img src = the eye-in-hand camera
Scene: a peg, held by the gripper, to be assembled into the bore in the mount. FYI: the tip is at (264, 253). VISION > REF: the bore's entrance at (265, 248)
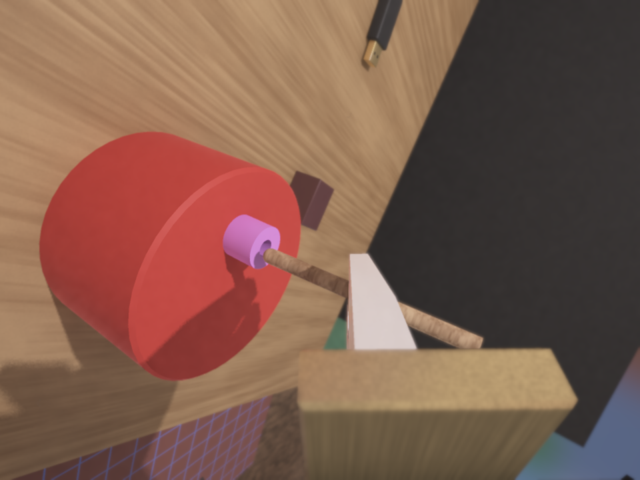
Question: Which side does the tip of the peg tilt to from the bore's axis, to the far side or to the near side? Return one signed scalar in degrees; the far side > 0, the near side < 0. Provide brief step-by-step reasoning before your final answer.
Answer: If it were straight, the peg would be seen about 58° from end-on
It's seen about 64° from end-on
Its rear end leans 64 - 58 = 6° to the far side, so its tip points to the near side
=> -6
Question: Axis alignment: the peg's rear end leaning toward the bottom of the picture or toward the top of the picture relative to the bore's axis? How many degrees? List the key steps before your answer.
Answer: Tip at (264, 253)
50 mm back along its center line: (422, 322)
If it were straight, that would be at (417, 329)
The difference has a component of 8.5 px toward the top of the picture
At about 3.93 px/mm, that's 8.5 / 3.93 = 2.2 mm
Its rear end leans asin(2.2 / 50) = 3° that way, so its tip points toward the bottom of the picture
=> up, 3°
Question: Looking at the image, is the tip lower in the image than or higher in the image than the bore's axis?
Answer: lower
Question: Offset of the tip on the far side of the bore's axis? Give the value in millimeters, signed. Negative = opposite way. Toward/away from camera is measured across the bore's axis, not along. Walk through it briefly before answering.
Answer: Tip at (264, 253), bore at (265, 248)
Gap along the axis ≈ 2.8 mm
Pushed straight in, it lands at (257, 249)
Its miss has a component of 6.5 px to the near side
Scale that way ≈ 1.76 px/mm
Offset = 6.5 / 1.76 = 3.7 mm
=> -3.7
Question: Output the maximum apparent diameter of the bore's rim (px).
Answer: 18 px
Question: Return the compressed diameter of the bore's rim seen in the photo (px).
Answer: 10 px
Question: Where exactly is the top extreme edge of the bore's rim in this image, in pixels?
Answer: (269, 240)
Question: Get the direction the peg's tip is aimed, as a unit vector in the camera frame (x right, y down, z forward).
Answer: [-0.88, -0.35, 0.33]
